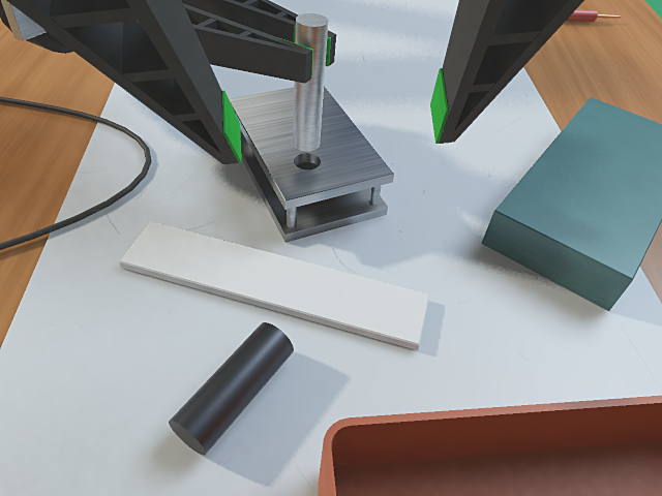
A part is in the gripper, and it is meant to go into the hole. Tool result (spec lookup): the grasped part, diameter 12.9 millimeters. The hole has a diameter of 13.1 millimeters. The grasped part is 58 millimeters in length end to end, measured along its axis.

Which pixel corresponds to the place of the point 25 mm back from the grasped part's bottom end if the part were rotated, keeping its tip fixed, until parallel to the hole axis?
(307, 96)

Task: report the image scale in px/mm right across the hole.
2.1

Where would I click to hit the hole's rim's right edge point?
(320, 161)

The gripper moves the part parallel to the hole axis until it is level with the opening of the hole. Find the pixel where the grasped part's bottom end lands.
(305, 161)

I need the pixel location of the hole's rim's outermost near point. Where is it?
(306, 169)

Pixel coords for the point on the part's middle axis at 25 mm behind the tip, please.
(308, 95)

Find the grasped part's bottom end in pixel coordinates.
(306, 143)

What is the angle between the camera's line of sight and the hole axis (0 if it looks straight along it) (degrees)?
52.0 deg

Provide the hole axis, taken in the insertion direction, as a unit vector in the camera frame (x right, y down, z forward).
[-0.06, 0.67, 0.74]

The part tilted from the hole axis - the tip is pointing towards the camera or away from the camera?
Towards

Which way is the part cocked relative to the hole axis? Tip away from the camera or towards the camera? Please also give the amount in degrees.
Towards, 2.2 deg

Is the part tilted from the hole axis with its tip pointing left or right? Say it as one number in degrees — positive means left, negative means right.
0.8

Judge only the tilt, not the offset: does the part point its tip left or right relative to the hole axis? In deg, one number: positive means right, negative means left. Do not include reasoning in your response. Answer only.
-0.8

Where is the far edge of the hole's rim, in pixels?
(307, 153)

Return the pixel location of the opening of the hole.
(307, 161)

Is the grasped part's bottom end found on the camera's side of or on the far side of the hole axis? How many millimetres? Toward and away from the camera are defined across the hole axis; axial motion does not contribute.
0.0 mm

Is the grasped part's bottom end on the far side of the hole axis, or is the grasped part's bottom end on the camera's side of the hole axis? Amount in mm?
0.0 mm

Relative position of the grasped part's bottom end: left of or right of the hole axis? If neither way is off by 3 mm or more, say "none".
none
